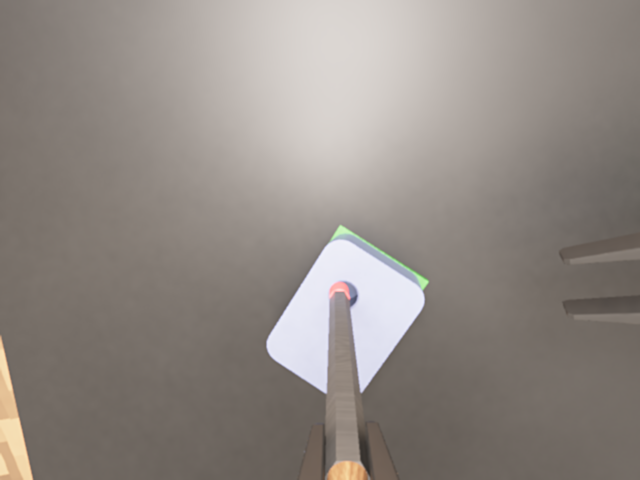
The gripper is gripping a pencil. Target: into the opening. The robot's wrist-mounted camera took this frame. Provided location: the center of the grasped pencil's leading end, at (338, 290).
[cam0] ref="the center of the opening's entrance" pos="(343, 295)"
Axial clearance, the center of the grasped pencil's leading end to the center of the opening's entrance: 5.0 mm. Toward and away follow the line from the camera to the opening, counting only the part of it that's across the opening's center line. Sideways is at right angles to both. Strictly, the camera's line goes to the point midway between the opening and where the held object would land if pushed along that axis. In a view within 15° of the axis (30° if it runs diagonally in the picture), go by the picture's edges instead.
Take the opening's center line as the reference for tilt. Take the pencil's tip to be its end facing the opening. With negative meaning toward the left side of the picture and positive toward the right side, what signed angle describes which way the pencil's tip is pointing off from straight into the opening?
-7°
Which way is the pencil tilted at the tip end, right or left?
Left
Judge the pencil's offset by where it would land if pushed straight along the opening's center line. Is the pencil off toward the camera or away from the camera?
toward the camera
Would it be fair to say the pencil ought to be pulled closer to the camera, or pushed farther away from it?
pushed
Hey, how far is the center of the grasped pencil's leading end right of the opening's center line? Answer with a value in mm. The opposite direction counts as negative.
-3.3
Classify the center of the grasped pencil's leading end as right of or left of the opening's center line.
Left
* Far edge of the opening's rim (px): (338, 308)
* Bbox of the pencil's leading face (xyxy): [331, 283, 346, 297]
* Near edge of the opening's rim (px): (348, 283)
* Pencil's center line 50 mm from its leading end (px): (340, 327)
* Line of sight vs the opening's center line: 17°
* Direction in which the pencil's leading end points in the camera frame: [0.02, -0.19, 0.98]
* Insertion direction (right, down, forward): [0.15, -0.16, 0.98]
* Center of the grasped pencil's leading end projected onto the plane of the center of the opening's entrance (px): (340, 288)
